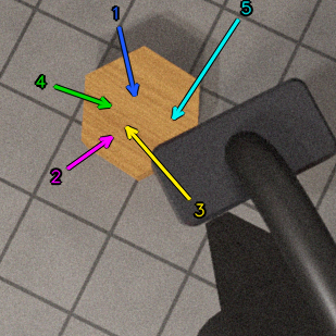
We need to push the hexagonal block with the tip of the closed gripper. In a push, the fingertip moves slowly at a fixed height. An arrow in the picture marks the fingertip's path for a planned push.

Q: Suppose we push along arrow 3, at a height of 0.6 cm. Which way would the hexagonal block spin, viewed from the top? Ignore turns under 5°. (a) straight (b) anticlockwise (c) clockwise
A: c
